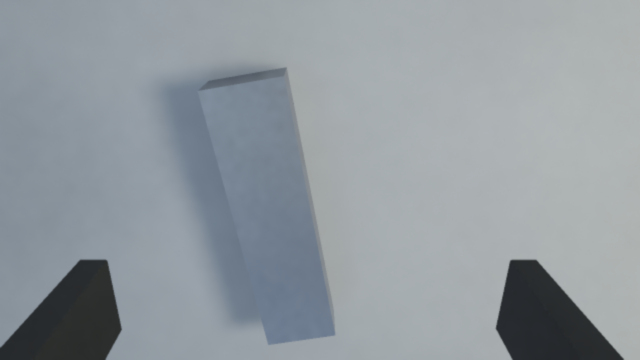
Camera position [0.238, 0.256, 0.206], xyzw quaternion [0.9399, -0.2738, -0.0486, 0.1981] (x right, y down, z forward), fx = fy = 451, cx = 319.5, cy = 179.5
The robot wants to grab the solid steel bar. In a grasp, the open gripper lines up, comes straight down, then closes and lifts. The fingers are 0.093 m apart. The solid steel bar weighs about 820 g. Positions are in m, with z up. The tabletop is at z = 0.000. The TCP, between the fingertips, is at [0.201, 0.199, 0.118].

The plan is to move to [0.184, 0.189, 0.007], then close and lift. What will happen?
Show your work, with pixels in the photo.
Open fingertips: [193, 179] and [388, 180]
Their height above the table: 0.007 m
Way in: clear.
The fingers overlap it by 0.014 m from their tips.
Width at the pads: 0.037 m
Once gripped, the pads press on it head-on.
Weight: about 820 g
Center of mass: [276, 217], 0.019 m horizontally from the middle of where it's gripped
The pads can hold that.
Answer: It's held firmly, and lifts cleanly.

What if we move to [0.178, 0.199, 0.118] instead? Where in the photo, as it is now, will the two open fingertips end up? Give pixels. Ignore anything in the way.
[45, 336] and [418, 335]

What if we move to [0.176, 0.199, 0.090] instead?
[88, 275] and [391, 275]
